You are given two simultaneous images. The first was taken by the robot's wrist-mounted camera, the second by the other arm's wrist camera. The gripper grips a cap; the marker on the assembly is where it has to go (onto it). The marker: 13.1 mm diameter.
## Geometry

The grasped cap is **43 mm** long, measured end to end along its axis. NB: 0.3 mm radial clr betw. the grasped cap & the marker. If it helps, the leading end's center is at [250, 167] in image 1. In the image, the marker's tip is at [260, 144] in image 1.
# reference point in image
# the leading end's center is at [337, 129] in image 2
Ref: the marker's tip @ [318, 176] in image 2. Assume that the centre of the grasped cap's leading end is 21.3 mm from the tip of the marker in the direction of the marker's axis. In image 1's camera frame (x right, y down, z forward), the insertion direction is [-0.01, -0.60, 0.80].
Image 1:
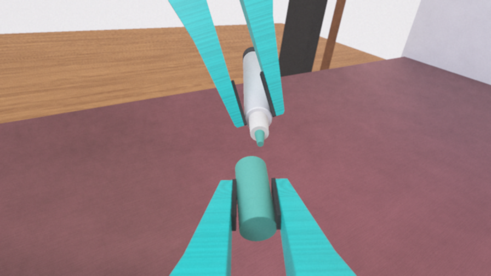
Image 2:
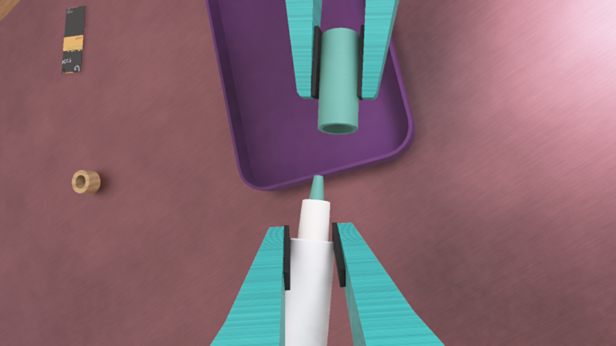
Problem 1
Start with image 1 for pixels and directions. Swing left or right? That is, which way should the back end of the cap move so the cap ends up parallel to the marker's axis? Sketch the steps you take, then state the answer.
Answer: Leading end at [250, 167]
30 mm back along its center line: [255, 208]
If it were straight, that would be at [252, 208]
The difference has a component of 3.3 px right
At about 2.04 px/mm, that's 3.3 / 2.04 = 1.6 mm
Its back end leans asin(1.6 / 30) = 3° that way, so its leading end points left
Answer: left
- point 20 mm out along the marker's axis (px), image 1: [262, 165]
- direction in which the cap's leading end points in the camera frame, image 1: [-0.07, -0.59, 0.80]
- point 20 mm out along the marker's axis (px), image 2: [322, 131]
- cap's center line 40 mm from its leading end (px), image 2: [340, 43]
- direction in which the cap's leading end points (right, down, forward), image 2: [-0.04, 0.99, -0.17]
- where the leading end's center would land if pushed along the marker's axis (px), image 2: [333, 177]
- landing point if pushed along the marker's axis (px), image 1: [249, 144]
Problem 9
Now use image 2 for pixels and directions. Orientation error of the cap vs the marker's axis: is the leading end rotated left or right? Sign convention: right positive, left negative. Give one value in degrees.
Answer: +3
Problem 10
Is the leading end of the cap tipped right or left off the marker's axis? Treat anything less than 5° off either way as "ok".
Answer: ok
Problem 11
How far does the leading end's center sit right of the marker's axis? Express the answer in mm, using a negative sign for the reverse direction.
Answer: +6.5
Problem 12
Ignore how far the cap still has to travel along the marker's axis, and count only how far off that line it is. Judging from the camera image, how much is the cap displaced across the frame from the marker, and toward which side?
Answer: 6.5 mm toward the right
